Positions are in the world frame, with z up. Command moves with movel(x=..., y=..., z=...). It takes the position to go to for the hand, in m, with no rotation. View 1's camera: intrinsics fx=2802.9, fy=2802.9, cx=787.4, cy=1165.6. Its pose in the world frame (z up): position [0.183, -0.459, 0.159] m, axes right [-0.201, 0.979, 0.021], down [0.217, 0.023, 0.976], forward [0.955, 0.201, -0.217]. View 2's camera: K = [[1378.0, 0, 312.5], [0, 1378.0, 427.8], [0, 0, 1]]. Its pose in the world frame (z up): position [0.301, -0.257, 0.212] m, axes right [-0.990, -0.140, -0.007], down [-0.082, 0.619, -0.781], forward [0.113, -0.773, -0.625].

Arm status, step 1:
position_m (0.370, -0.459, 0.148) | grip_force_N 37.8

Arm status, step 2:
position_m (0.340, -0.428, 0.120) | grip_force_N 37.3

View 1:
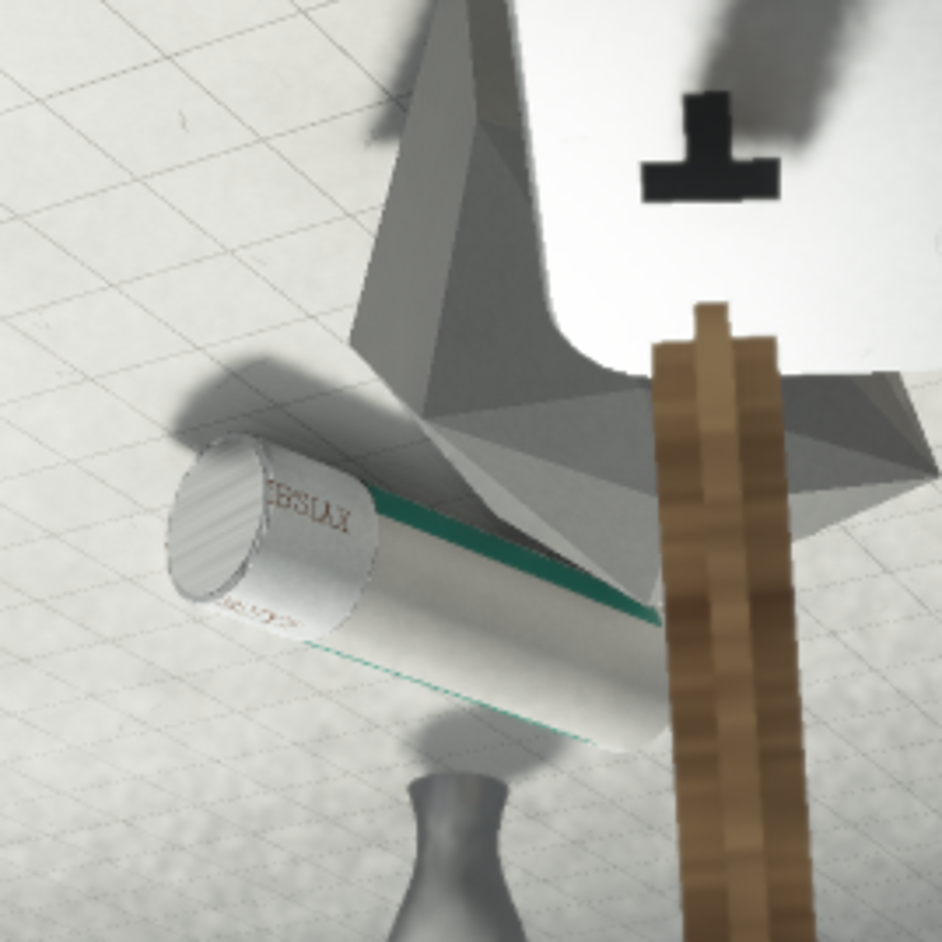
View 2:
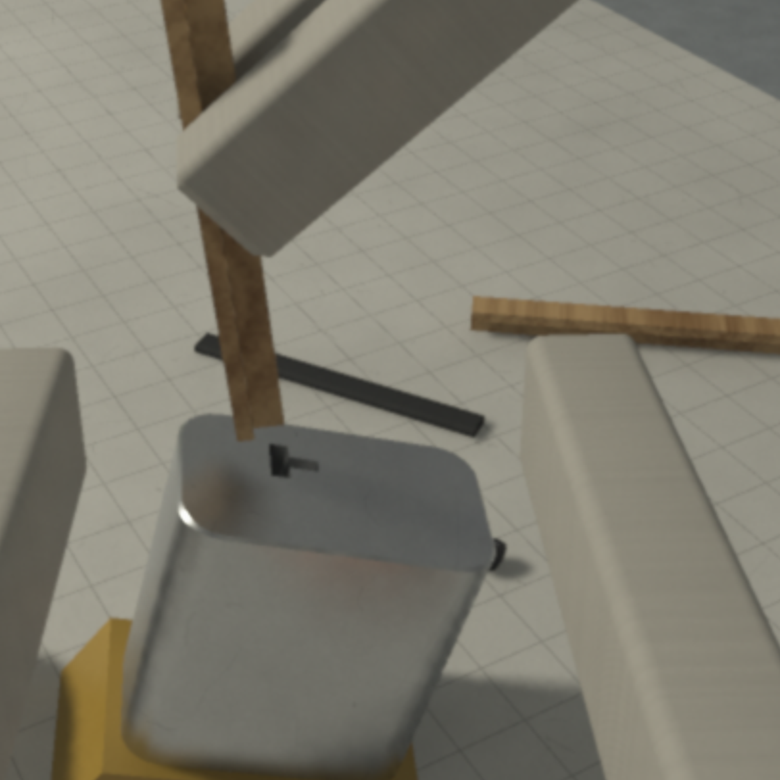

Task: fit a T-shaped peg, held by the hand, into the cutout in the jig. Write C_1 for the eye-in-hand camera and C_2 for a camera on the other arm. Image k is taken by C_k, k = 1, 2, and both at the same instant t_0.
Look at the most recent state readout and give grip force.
37.3 N

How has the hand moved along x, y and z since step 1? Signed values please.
(-0.030, 0.031, -0.028)

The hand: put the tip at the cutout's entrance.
movel(x=0.335, y=-0.429, z=0.111)
